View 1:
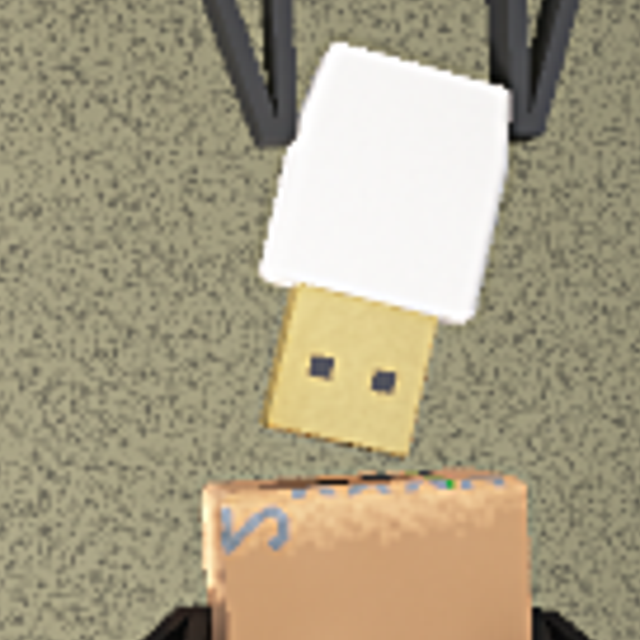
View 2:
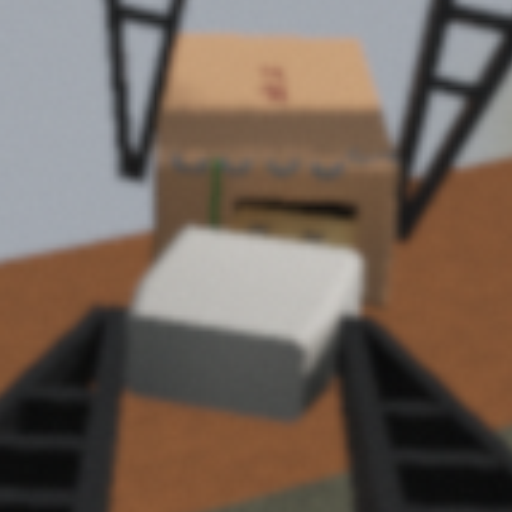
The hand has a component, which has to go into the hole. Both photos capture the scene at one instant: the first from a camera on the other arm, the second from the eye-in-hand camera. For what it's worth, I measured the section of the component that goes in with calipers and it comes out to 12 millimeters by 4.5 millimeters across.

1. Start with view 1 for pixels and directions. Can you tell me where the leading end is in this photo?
(332, 442)

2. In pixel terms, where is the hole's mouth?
(334, 482)

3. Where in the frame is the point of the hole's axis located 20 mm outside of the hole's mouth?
(324, 238)

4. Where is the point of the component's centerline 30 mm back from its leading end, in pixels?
(412, 87)

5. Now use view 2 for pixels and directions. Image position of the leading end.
(297, 234)

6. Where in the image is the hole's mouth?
(295, 223)

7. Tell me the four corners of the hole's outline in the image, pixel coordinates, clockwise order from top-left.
(234, 197), (358, 202), (354, 248), (232, 243)

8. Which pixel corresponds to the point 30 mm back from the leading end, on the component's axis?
(216, 363)

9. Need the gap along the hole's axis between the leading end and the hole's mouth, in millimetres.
3 mm

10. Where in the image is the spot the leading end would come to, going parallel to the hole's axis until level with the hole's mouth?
(296, 221)

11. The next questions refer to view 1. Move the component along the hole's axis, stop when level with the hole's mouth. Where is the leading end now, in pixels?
(334, 482)

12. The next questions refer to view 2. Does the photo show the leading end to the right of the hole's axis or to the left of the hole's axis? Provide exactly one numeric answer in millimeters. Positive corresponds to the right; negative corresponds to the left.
0

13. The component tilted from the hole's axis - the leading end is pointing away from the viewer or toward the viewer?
away

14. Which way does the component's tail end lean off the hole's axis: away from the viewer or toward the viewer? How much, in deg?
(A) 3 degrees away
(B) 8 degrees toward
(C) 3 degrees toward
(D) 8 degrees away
C

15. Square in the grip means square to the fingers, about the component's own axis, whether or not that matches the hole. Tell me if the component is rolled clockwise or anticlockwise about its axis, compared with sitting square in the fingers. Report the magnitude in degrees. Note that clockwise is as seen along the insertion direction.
0 degrees
